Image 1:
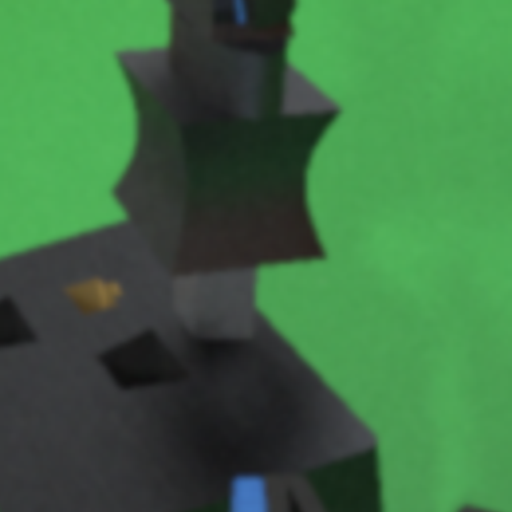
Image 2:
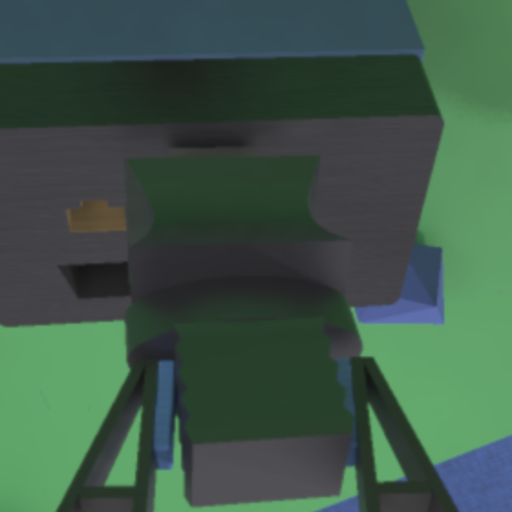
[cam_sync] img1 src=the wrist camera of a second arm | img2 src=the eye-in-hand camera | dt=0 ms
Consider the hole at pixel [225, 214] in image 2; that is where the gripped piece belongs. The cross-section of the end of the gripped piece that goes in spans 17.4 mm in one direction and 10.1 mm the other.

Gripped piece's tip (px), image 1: (209, 320)
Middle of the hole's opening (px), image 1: (139, 362)
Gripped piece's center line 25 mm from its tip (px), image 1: (216, 192)
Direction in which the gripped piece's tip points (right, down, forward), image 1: [-0.02, 0.86, 0.52]
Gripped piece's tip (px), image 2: (211, 168)
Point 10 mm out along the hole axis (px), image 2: (229, 247)
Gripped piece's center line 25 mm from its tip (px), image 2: (225, 240)
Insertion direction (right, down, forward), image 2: [-0.12, -0.77, 0.63]
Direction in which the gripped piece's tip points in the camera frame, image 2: [-0.15, -0.64, 0.75]
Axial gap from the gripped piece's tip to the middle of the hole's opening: 1.9 mm
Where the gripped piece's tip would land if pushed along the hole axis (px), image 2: (210, 162)
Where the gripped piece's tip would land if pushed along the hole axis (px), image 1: (210, 329)

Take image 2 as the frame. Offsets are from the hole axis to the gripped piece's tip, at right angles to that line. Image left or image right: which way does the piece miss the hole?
Image left

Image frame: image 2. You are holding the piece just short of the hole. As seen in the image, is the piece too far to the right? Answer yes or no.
No

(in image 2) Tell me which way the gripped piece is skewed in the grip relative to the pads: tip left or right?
Left

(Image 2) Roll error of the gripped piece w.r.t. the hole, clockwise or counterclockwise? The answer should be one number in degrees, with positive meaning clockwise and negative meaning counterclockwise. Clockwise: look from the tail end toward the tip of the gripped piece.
2

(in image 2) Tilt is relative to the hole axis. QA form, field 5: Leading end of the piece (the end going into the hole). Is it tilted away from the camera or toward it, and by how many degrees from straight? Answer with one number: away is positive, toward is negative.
10°

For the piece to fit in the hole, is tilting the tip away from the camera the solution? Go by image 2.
No

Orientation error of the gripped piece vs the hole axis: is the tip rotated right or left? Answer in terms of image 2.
Left

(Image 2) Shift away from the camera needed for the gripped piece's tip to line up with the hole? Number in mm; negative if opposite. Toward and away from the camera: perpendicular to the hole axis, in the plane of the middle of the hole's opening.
15.2

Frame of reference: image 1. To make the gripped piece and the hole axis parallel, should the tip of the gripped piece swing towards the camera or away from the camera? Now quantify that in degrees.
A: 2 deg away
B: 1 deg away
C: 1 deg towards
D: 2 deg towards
A

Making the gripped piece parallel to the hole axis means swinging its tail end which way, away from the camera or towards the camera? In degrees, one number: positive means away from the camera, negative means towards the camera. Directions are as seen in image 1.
-2
